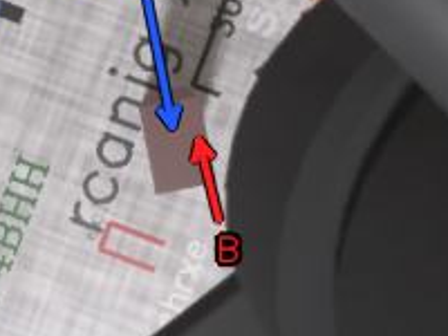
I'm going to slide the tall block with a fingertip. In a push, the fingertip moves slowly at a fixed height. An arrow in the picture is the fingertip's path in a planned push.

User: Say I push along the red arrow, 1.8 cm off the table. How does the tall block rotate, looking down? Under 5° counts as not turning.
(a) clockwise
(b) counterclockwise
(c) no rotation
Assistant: b

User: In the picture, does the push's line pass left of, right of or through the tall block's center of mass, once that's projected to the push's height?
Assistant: Right of it

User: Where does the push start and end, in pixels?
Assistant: From [218, 220] to [199, 140]
